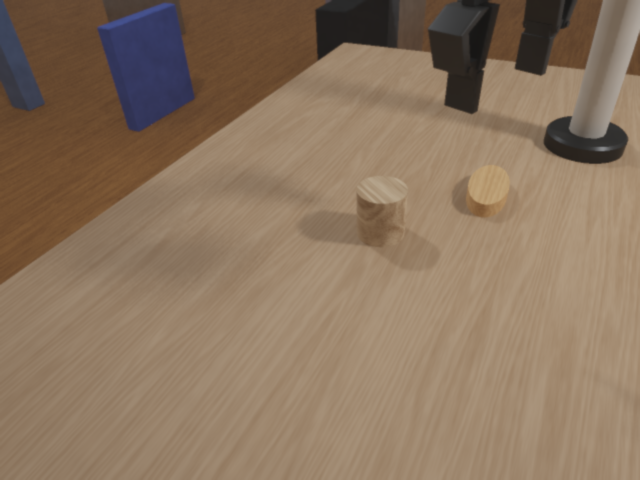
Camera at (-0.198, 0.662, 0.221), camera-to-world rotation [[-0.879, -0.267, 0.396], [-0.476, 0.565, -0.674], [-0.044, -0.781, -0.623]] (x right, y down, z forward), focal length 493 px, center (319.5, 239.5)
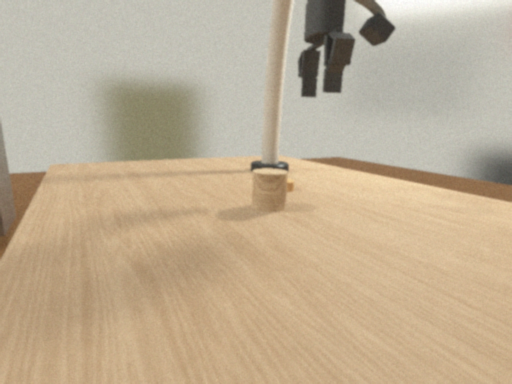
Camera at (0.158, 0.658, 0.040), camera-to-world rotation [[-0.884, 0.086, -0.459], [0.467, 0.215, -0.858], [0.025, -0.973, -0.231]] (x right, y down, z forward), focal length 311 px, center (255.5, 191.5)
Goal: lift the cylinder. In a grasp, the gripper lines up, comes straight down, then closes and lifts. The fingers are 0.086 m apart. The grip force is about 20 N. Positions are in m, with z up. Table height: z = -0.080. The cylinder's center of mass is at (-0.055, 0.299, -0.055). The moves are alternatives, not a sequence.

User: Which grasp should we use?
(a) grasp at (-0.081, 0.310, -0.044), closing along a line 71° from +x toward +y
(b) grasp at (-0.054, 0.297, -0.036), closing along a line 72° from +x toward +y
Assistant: (b)
